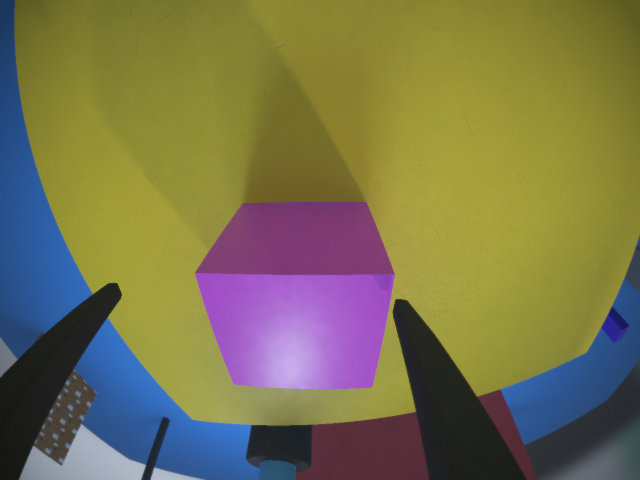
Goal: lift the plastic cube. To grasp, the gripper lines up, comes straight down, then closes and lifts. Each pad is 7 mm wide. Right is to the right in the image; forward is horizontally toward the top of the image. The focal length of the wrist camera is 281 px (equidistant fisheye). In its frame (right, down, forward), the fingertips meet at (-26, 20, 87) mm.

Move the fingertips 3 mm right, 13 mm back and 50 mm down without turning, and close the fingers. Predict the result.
It's held firmly, and lifts cleanly.

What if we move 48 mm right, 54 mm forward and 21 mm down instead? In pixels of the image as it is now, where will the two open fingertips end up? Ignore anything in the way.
(231, 116) and (518, 139)

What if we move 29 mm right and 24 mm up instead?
(153, 346) and (501, 350)

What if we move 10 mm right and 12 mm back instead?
(150, 315) and (416, 328)

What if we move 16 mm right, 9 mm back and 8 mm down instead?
(167, 298) and (426, 308)
